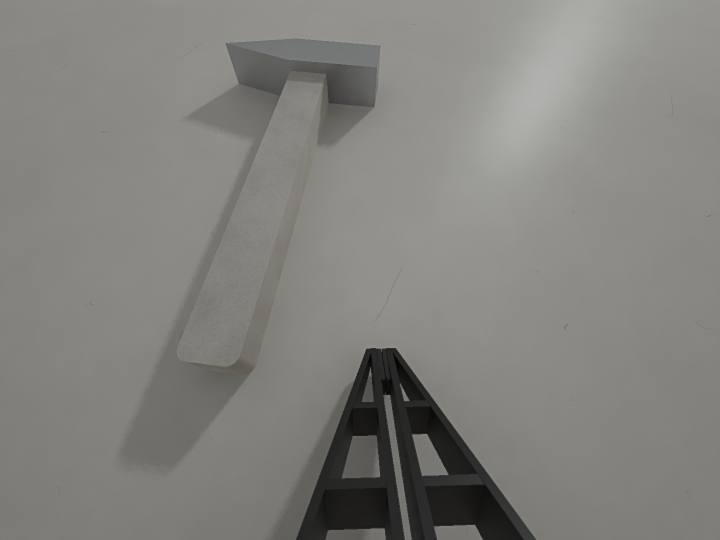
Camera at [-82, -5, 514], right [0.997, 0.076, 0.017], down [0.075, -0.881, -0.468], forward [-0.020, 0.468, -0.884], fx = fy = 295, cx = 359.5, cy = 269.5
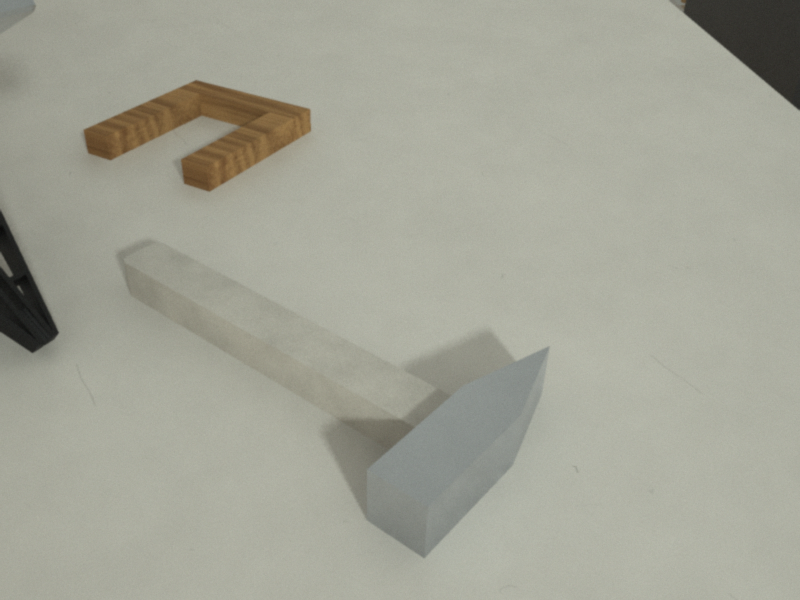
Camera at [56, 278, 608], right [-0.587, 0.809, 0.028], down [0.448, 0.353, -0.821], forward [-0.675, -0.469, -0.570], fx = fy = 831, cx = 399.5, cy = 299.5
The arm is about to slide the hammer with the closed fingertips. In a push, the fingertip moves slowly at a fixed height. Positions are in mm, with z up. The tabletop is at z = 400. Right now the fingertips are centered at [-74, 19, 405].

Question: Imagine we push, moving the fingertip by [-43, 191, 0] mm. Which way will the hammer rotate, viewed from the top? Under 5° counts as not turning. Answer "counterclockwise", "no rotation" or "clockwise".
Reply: counterclockwise
